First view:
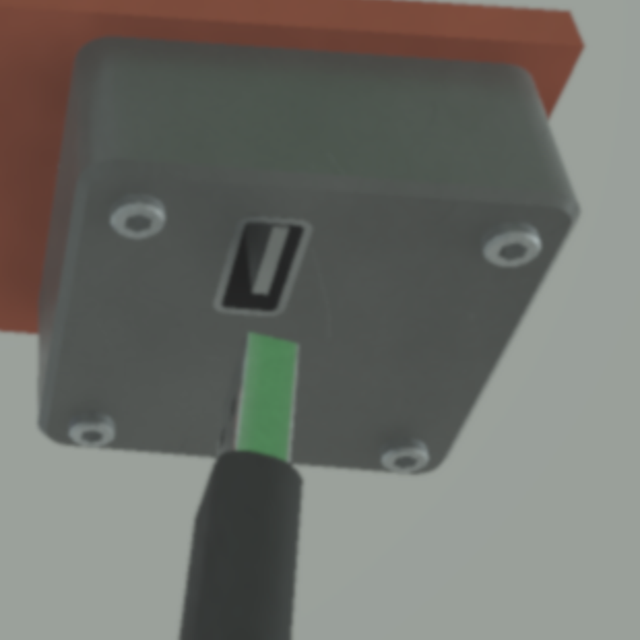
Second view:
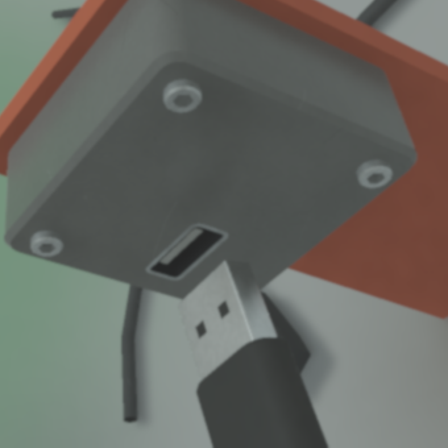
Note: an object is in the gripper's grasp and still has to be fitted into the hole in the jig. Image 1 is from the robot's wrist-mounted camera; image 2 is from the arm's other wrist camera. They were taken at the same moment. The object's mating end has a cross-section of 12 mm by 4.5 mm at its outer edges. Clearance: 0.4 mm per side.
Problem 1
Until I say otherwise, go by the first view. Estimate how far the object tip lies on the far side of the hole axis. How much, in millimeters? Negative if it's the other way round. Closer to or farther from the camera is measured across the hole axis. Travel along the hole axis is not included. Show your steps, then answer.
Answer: The first view: tip at x=260, y=373, hole at x=261, y=267
The second view: tip at x=212, y=283, hole at x=186, y=252
Let g be the gap along the axis, d the offset away from the first view's camera, and s the offset to the right in the first view
s ≈ -1.4 mm
In the first view it looks 9.1 mm out along the axis: 0.79 g + 0.61 d = 9.1
In the second view it looks 4.6 mm out along the axis: 0.83 g - 0.51 d - 0.22 s = 4.6
Solving: g = 8.0 mm, d = 4.6 mm
So: 4.6
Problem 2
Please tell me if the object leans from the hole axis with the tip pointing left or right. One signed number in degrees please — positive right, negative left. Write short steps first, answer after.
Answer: Tip at x=260, y=373
20 mm back along its center line: x=237, y=589
If it were straight, that would be at x=289, y=593
The difference has a component of 50.9 px left
At about 13.1 px/mm, that's 50.9 / 13.1 = 3.9 mm
Its rear end leans asin(3.9 / 20) = 11° that way, so its tip points right
So: 11
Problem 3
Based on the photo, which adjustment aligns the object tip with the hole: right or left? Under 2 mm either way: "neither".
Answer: neither
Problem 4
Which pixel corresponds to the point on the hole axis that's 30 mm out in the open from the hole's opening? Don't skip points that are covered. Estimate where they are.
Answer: x=307, y=591
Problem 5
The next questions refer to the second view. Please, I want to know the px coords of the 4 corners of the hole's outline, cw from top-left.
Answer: x=148, y=269, x=196, y=225, x=225, y=234, x=176, y=278
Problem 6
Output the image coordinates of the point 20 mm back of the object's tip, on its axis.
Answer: x=260, y=424
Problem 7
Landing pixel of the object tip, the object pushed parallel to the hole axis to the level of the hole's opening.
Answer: x=205, y=235
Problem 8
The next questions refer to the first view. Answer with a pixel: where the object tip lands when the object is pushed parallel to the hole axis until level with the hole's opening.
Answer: x=250, y=299
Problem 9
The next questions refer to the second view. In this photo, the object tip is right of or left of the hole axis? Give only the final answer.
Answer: right
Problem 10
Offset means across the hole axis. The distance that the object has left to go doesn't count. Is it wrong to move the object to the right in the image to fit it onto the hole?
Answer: Yes
